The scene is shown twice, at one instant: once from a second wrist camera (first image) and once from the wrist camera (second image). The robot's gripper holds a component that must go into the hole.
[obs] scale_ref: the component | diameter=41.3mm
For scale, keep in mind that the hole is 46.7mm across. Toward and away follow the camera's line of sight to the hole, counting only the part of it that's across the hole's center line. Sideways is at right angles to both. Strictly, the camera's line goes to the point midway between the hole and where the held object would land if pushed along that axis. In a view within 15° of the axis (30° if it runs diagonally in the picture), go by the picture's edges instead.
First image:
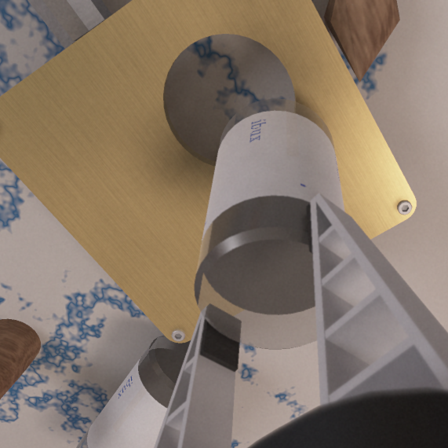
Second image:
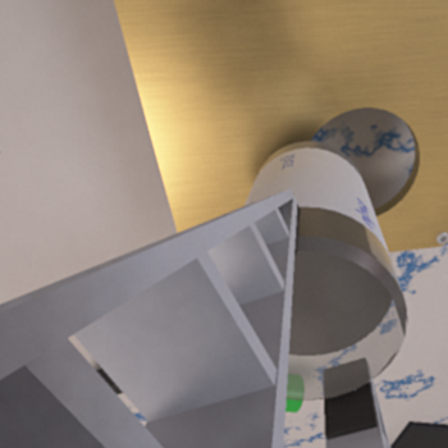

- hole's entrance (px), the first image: [230, 105]
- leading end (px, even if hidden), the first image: [277, 152]
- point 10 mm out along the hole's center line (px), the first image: [229, 112]
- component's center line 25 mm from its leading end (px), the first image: [276, 188]
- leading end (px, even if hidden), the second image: [309, 195]
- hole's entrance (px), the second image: [361, 169]
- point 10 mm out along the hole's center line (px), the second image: [368, 179]
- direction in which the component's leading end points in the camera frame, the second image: [0.00, -0.45, 0.89]
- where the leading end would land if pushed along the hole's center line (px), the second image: [307, 187]
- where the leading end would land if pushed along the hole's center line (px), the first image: [276, 147]
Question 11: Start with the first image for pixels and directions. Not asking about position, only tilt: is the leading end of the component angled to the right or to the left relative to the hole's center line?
right
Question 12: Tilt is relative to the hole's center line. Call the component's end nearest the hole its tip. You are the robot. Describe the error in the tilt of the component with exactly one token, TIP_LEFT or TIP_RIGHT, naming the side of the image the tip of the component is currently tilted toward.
TIP_RIGHT
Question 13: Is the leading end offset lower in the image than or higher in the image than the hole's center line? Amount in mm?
lower, 15.4 mm
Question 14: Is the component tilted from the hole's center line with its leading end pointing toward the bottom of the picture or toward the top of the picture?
up
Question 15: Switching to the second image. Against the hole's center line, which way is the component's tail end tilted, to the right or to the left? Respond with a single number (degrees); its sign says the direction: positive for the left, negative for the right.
4
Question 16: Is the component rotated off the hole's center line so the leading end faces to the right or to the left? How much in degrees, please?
right, 4°
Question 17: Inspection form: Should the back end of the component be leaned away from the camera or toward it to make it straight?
The back end should be leaned 9° away from the camera.
